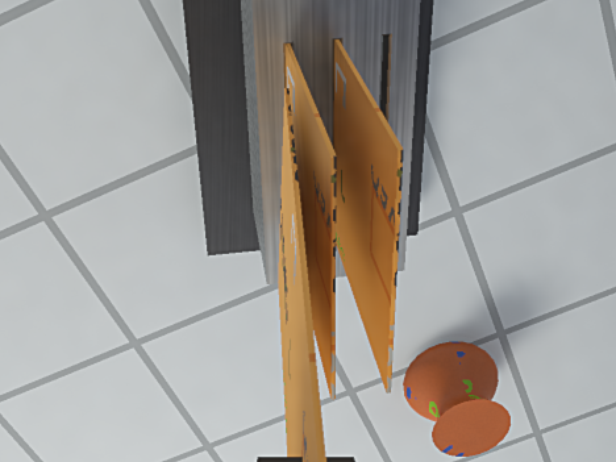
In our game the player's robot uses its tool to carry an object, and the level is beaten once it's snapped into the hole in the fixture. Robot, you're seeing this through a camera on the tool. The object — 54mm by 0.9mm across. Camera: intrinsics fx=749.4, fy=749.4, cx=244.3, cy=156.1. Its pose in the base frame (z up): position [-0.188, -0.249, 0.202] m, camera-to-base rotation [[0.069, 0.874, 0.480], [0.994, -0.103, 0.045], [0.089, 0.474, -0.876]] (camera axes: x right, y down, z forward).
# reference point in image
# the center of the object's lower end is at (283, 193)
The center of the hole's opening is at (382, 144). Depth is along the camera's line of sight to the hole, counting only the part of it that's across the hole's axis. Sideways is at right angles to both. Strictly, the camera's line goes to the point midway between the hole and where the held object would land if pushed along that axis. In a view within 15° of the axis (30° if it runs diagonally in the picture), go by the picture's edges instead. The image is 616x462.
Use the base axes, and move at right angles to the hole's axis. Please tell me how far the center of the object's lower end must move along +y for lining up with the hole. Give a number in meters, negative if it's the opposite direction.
0.0258
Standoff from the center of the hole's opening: 0.0123 m
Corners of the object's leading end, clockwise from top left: (284, 93), (288, 93), (281, 277), (278, 277)
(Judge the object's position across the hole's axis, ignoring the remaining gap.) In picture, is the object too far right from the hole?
No
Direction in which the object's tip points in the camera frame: [0.00, -0.56, 0.83]
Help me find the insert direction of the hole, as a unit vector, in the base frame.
[0.00, 0.00, -1.00]
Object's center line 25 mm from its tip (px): (288, 269)
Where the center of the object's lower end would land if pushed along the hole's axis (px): (276, 166)
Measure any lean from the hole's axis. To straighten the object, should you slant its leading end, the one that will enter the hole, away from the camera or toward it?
away
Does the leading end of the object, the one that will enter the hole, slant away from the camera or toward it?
toward
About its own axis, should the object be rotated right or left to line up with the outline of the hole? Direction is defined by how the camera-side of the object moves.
Left
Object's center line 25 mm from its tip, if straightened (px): (300, 259)
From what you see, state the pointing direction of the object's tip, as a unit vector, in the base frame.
[-0.09, 0.10, -0.99]
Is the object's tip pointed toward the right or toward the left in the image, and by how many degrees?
Toward the right, 6.9°
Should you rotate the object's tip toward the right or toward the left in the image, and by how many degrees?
Toward the left, 6.9°
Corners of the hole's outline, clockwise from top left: (383, 40), (389, 39), (382, 235), (376, 236)
